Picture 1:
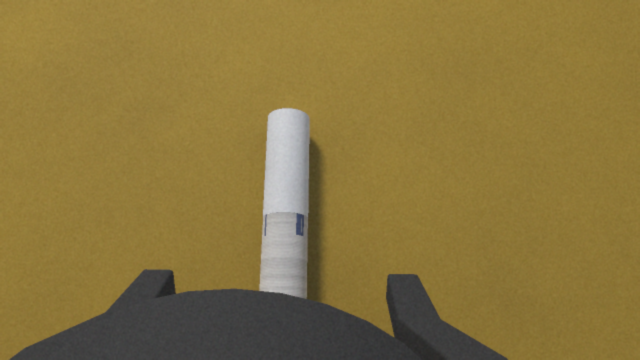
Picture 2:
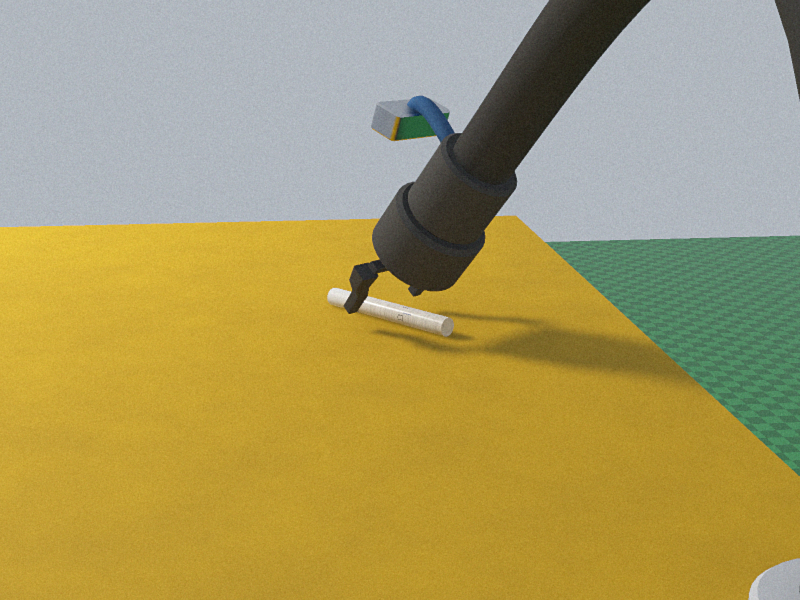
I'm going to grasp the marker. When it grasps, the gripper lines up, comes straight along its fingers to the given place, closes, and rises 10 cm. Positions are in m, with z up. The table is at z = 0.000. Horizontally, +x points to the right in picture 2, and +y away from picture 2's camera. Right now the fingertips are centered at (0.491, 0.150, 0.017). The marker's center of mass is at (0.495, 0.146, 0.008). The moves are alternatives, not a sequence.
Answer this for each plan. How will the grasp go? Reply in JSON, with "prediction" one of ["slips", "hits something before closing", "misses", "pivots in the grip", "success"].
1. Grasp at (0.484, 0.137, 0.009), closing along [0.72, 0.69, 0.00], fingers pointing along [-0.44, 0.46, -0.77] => {"prediction": "success"}
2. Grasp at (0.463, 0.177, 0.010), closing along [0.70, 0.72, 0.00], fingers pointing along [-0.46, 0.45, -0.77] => {"prediction": "success"}
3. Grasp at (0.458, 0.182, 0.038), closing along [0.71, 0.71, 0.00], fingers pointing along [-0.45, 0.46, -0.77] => {"prediction": "misses"}
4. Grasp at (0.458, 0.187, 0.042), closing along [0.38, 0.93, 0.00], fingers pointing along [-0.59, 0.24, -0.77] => {"prediction": "misses"}
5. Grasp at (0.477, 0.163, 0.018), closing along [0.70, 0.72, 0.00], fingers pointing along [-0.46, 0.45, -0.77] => {"prediction": "slips"}
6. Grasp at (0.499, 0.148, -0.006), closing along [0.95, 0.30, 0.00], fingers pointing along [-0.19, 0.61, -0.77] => {"prediction": "hits something before closing"}
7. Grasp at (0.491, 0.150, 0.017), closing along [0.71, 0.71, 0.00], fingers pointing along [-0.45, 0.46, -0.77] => {"prediction": "slips"}
